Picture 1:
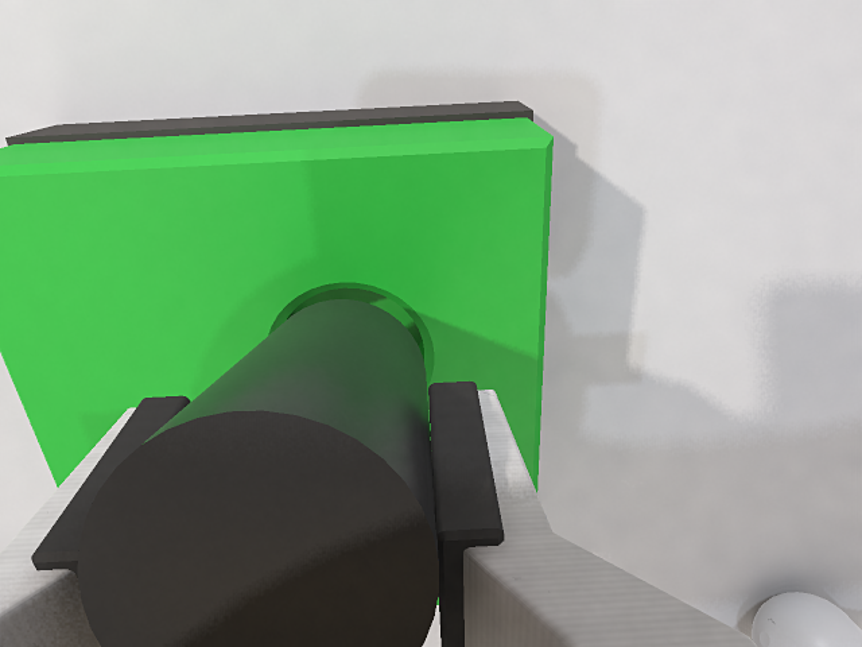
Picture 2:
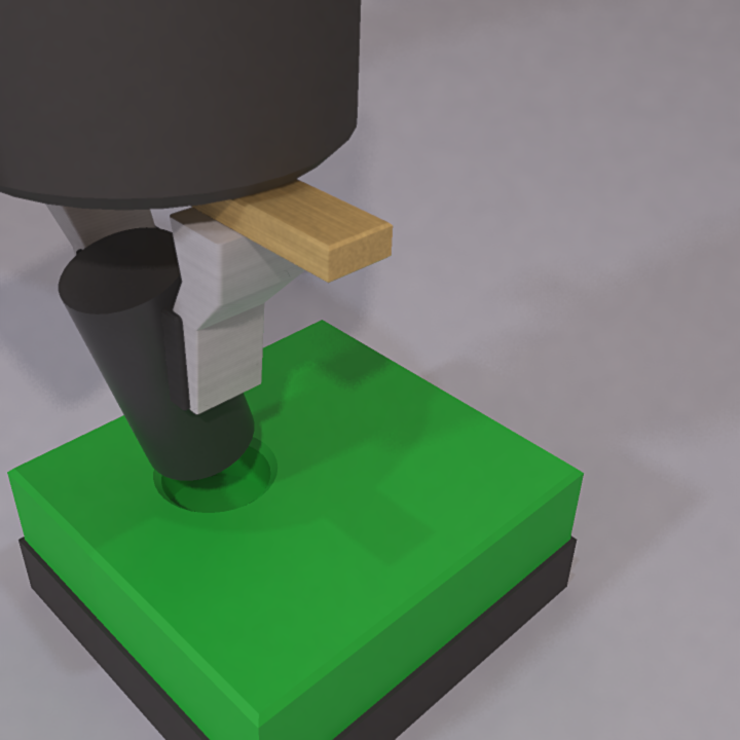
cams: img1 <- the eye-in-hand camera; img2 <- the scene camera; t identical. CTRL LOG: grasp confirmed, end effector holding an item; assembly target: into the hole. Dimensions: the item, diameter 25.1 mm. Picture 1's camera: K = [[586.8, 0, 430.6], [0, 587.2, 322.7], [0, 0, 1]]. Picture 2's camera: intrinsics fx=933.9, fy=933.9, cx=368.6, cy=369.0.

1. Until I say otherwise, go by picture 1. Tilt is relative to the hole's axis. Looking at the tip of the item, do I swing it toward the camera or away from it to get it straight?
Toward
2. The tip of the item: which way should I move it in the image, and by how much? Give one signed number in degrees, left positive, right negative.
4°
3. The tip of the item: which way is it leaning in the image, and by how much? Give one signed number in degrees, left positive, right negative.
-4°
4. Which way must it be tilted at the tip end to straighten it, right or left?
left
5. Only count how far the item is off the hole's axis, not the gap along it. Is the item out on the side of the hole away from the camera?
No
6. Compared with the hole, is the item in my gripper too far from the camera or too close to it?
It's too close to the camera.
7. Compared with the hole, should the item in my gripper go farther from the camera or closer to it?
It should go farther from the camera.
